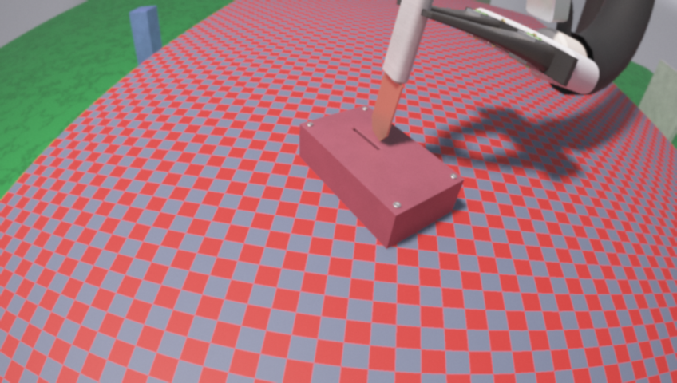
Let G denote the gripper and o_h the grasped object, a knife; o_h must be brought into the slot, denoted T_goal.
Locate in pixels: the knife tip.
(376, 135)

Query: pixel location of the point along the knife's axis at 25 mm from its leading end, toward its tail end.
(385, 104)

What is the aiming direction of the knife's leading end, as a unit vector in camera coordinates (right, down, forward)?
[-0.21, 0.75, 0.62]

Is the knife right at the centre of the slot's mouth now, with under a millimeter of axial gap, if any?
Yes

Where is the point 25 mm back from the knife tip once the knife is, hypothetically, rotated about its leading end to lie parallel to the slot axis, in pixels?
(381, 104)

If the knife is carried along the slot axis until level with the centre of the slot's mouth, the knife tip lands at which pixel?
(376, 136)

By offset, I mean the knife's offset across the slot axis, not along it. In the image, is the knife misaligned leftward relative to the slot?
No

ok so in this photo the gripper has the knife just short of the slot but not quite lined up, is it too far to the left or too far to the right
too far to the right

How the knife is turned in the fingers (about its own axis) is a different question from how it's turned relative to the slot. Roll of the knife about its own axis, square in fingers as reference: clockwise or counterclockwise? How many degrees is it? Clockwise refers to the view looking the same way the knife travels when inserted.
3° clockwise

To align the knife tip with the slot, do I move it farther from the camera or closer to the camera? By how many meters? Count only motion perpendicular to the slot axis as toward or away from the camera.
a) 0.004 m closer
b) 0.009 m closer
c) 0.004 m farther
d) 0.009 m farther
a

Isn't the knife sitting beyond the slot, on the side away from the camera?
Yes

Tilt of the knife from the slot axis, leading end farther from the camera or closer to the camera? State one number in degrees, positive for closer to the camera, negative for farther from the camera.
4

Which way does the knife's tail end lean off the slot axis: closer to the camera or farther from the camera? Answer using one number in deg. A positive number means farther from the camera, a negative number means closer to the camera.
4

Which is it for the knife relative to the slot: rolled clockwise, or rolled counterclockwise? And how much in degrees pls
19° clockwise

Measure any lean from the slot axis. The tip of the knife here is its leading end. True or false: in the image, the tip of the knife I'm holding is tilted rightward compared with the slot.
False

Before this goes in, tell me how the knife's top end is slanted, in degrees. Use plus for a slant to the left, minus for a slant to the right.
-7°

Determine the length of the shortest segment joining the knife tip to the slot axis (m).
0.008

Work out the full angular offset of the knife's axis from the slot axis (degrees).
8
